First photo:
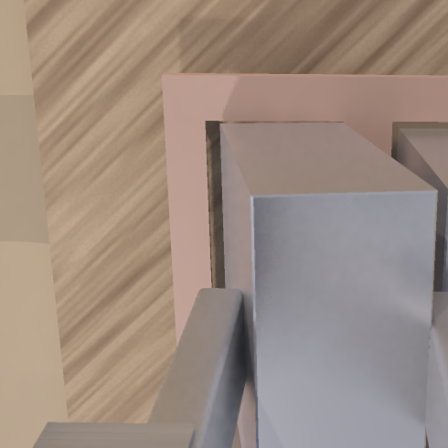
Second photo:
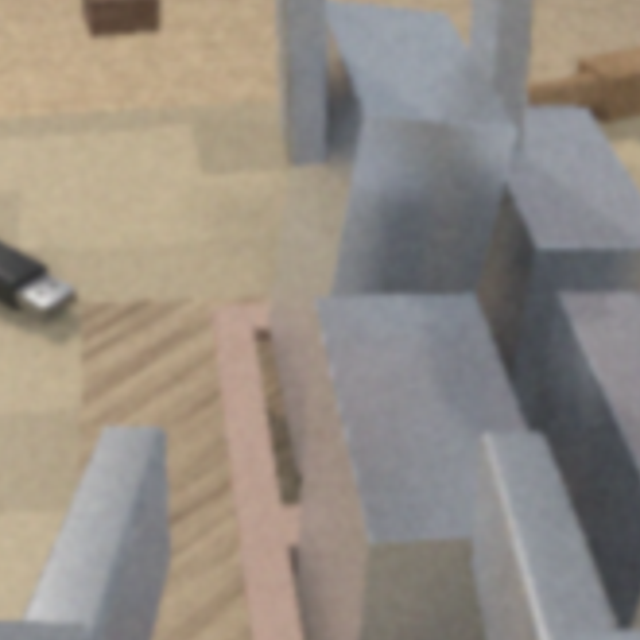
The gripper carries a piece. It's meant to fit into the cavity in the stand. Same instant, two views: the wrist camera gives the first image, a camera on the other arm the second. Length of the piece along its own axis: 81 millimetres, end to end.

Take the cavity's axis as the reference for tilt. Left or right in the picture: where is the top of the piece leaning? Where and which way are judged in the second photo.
Right

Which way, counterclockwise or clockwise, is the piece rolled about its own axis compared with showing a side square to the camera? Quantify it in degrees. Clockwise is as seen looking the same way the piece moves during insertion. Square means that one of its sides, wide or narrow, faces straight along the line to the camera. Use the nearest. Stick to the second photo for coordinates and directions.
Counterclockwise, 15°

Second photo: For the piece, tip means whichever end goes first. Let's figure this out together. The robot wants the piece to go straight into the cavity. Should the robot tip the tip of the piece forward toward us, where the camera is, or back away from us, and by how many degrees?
Back away from us, 3 degrees.

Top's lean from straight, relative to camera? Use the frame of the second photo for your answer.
3° away from the camera.

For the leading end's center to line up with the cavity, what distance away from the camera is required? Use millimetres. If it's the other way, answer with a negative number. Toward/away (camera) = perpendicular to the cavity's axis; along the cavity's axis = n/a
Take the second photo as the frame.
-2

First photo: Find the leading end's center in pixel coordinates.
(283, 248)

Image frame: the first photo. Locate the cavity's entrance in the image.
(276, 252)

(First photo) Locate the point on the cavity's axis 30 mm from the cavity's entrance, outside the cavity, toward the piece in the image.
(278, 294)

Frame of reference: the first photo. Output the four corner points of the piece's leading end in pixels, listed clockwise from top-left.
(219, 123), (342, 122), (339, 360), (227, 367)

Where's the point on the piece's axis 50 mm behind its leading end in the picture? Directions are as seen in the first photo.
(314, 315)

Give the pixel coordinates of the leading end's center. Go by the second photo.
(343, 393)

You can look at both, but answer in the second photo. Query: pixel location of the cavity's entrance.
(336, 407)

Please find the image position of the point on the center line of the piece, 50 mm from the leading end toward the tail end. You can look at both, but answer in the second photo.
(382, 196)

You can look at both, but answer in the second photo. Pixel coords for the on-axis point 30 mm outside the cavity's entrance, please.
(345, 296)

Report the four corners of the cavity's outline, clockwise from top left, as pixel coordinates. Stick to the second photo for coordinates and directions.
(252, 328), (382, 324), (432, 498), (281, 505)

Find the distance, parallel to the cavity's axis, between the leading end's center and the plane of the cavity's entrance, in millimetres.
3 mm

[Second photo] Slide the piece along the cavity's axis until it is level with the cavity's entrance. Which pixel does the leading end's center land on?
(342, 402)

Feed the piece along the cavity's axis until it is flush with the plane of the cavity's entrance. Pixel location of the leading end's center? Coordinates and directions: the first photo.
(282, 245)

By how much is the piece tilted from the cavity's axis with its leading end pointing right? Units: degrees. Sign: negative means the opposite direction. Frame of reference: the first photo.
-6

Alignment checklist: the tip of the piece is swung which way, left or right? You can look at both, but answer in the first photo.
left
